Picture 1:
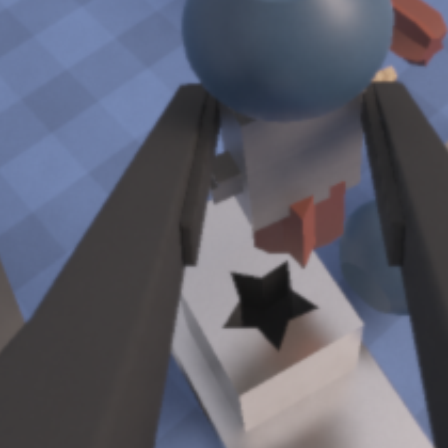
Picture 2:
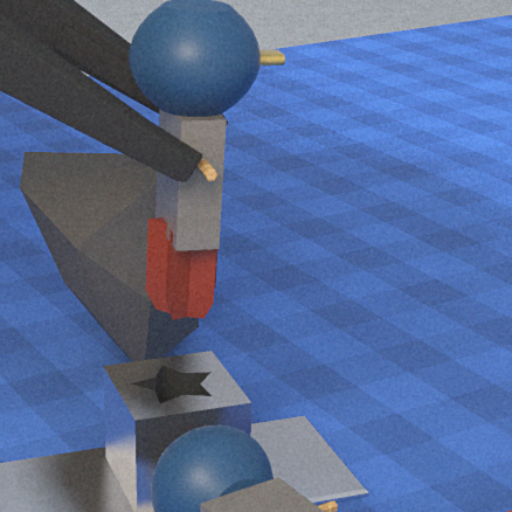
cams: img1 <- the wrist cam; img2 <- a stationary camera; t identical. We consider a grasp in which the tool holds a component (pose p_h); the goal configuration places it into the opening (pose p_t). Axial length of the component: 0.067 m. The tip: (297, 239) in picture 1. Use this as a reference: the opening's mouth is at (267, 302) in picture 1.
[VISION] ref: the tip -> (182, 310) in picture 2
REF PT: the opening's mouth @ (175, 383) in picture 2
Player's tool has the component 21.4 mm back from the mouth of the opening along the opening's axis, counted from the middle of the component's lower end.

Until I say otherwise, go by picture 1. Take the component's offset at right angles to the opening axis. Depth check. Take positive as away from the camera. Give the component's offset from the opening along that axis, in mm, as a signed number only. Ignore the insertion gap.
+3.2
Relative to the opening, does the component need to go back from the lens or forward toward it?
Forward toward the lens, 3.2 mm.
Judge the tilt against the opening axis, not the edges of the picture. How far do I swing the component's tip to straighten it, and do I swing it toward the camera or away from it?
2°, away from the camera
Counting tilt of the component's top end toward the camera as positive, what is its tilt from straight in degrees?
-2°
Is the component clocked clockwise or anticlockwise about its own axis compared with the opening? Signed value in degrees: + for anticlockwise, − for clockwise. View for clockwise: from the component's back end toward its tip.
-4
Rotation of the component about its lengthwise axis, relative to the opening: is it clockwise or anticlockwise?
Clockwise
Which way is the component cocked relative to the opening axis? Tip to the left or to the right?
Right
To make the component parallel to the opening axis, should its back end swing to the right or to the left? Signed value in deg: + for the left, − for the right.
-2
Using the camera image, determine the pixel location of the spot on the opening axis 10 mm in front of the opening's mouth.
(266, 282)
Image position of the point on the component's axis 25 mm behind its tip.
(293, 161)
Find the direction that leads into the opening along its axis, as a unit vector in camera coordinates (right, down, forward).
[0.05, 0.57, 0.82]
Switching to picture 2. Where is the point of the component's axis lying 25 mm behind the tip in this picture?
(187, 203)
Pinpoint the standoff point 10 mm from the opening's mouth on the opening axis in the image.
(174, 344)
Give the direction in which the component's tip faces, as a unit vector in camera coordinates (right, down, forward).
[-0.03, 0.92, 0.39]
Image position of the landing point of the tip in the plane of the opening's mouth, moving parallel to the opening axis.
(183, 396)
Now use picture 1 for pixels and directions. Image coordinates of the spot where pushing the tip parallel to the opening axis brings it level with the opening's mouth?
(296, 288)
